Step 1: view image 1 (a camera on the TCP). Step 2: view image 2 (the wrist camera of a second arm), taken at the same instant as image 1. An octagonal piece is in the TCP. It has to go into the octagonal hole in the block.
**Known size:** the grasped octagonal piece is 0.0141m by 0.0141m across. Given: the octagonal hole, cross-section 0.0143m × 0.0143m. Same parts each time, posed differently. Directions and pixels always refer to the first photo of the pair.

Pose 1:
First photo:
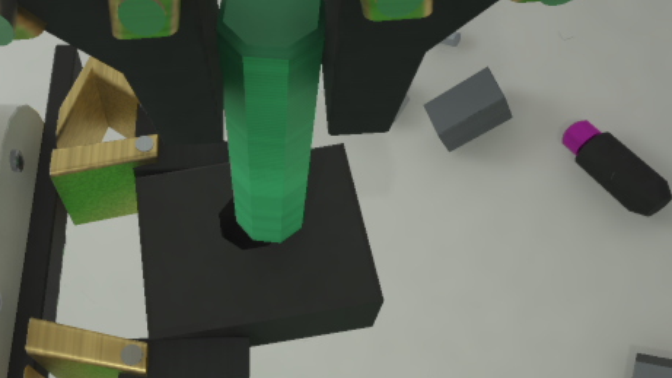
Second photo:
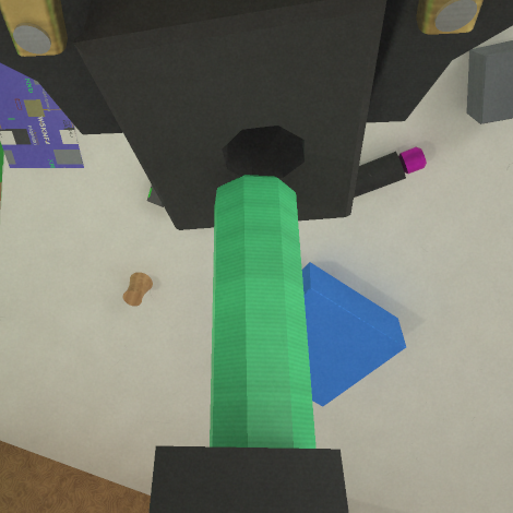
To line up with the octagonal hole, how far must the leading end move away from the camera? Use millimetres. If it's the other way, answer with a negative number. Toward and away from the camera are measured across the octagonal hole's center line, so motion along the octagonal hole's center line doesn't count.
+2.1
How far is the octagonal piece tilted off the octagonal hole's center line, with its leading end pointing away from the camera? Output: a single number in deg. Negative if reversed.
0
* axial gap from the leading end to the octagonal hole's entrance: 5.3 mm

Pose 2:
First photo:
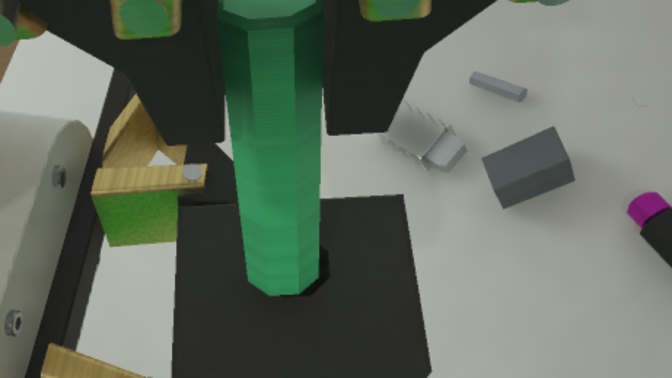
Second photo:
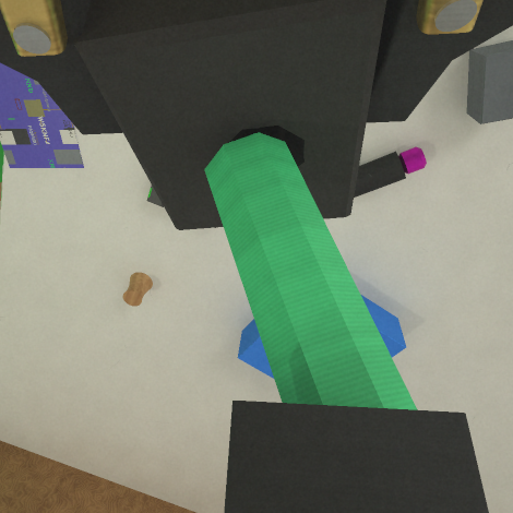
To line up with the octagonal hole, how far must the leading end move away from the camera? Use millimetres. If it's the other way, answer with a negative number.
+3.2
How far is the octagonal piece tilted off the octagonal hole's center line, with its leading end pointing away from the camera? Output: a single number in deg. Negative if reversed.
-17
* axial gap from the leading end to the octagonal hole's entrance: 3.4 mm

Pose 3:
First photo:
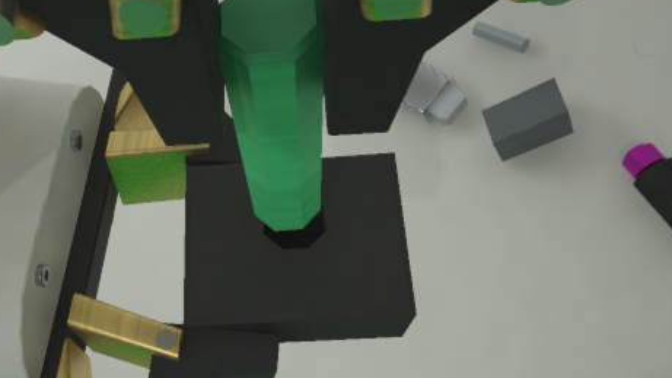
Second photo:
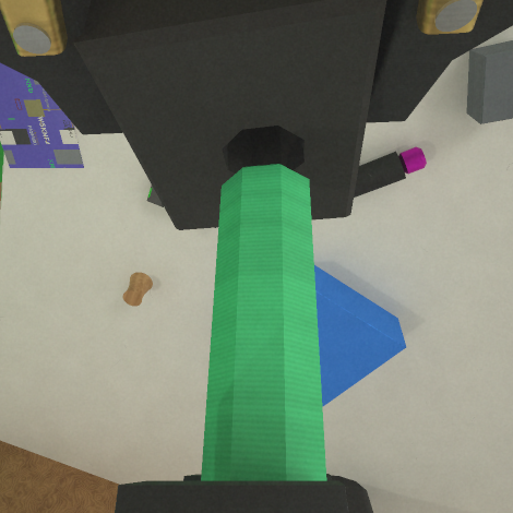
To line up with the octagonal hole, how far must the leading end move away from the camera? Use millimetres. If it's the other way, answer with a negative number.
-0.3
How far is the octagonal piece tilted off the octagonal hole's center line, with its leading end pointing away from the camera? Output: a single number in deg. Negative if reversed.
+2
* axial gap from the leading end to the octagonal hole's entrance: 8.3 mm

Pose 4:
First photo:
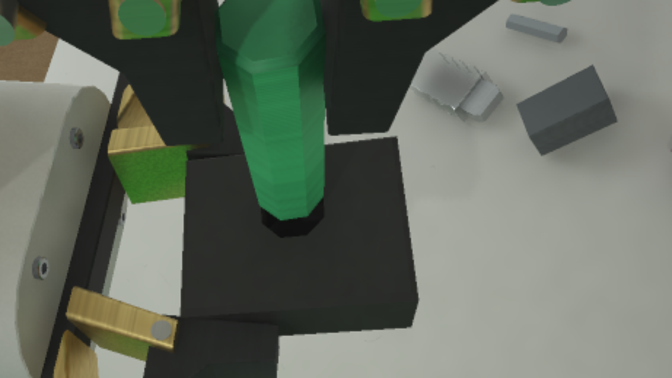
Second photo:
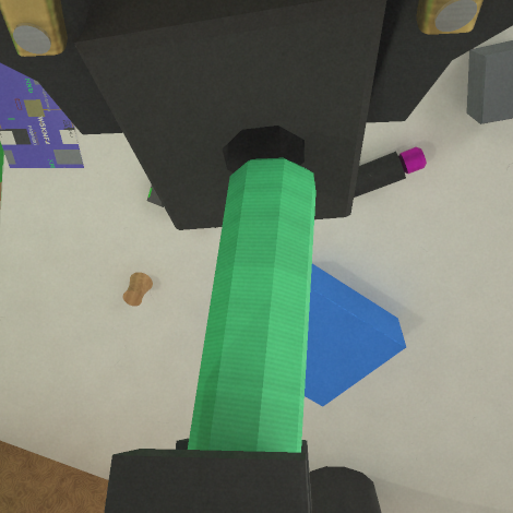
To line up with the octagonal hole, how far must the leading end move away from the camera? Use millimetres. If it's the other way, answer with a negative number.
-1.5
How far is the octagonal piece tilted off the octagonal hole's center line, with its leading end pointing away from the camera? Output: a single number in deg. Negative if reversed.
+8
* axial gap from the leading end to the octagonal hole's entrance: 5.3 mm
